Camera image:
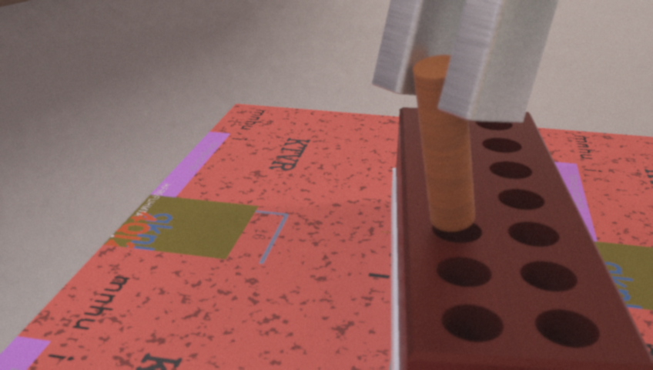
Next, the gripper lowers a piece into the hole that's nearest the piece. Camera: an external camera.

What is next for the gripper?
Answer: Tilt the piece's upper end 9° to the right and 11° away from the viewer, pivoting on its tip. Shift the piece 2 mm to the right and 1 mm toward the viewer. Then guide it straight in.
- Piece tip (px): (452, 217)
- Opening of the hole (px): (456, 230)
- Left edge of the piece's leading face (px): (430, 217)
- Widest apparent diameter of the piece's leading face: 45 px
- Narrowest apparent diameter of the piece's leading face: 27 px
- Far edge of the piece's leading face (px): (453, 203)
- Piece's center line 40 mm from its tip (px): (440, 90)
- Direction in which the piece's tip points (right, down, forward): [0.17, 0.80, 0.57]
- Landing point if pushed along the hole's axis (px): (451, 228)
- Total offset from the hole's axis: 2 mm
